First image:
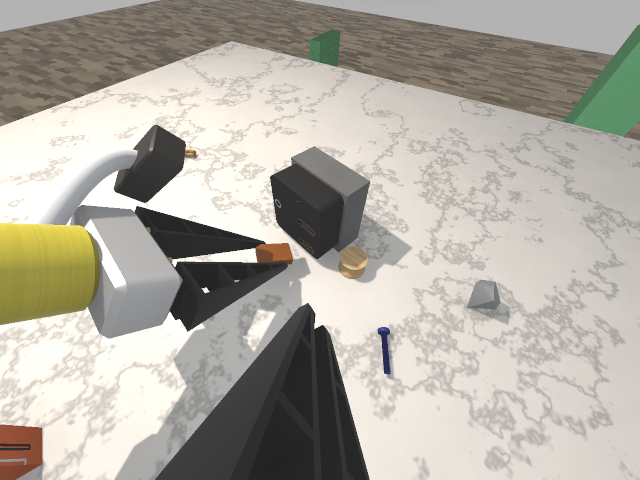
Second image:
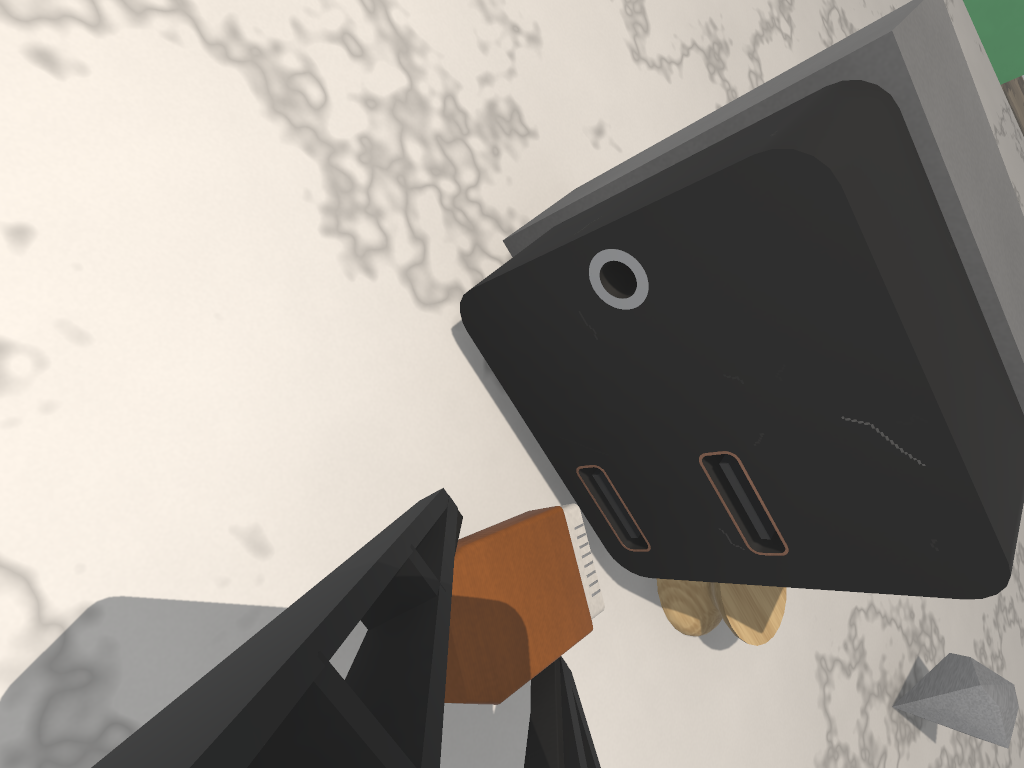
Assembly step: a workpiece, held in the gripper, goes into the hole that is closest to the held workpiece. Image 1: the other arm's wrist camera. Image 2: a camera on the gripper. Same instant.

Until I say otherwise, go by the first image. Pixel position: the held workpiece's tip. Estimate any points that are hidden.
(297, 253)
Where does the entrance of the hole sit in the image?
(306, 245)
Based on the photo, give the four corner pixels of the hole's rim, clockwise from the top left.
(299, 237), (313, 250), (313, 253), (300, 241)
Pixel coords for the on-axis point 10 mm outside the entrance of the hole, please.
(299, 250)
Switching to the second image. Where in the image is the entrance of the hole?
(613, 509)
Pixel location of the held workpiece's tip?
(579, 557)
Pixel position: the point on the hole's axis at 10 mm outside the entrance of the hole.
(590, 541)
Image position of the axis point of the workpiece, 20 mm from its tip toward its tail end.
(524, 589)
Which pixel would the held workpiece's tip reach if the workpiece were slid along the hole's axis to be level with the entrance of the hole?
(614, 510)
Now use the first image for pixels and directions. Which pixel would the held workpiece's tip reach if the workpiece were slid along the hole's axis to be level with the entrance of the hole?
(306, 245)
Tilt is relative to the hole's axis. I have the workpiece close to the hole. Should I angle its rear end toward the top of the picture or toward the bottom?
Bottom
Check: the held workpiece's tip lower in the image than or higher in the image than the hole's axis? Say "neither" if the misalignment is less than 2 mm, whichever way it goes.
neither
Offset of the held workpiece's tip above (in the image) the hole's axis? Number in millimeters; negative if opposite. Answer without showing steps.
-0.3
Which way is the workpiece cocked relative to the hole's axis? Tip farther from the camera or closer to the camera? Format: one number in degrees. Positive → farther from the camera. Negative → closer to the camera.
0
